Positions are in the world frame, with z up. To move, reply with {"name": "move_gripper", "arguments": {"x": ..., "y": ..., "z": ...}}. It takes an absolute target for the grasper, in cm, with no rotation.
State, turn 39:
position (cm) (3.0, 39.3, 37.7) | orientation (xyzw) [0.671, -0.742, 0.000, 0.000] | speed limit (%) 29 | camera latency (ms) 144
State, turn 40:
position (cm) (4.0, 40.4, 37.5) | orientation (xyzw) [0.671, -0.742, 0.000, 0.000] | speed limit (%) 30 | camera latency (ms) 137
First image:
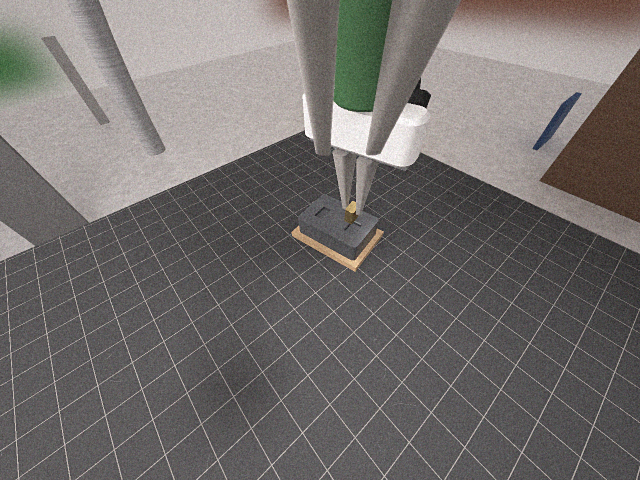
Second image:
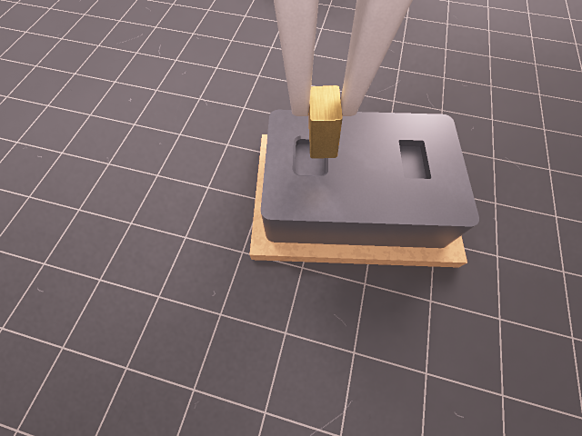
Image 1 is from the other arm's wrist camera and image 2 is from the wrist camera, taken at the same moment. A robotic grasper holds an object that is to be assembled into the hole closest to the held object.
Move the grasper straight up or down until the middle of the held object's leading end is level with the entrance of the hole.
{"name": "move_gripper", "arguments": {"x": 4.0, "y": 40.4, "z": 36.2}}
